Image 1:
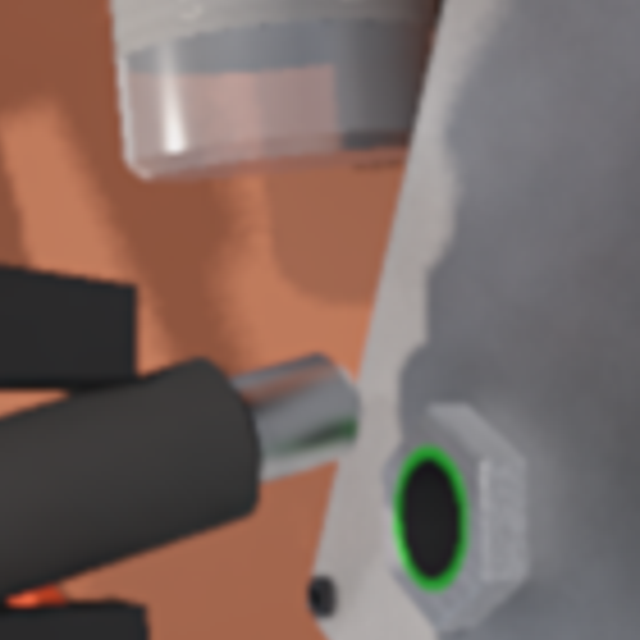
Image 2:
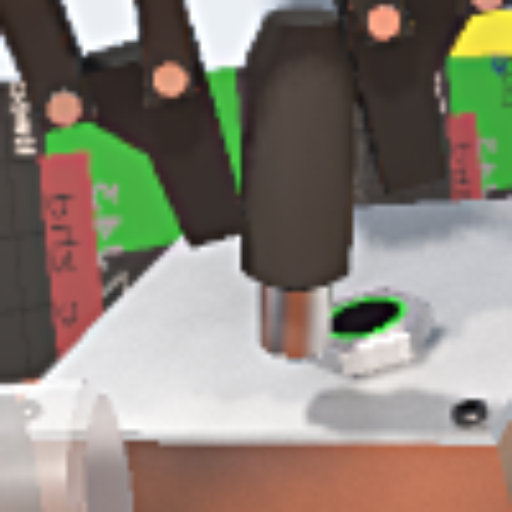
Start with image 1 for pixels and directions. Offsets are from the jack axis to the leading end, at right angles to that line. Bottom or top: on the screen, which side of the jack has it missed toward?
top

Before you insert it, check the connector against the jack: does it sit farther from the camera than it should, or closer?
Farther

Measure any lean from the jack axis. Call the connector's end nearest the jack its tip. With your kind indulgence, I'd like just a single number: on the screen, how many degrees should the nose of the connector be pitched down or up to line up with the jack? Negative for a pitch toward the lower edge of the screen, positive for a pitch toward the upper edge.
-15.3°

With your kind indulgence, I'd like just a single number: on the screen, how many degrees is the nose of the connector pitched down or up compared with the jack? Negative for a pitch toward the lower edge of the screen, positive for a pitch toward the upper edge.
+15.3°
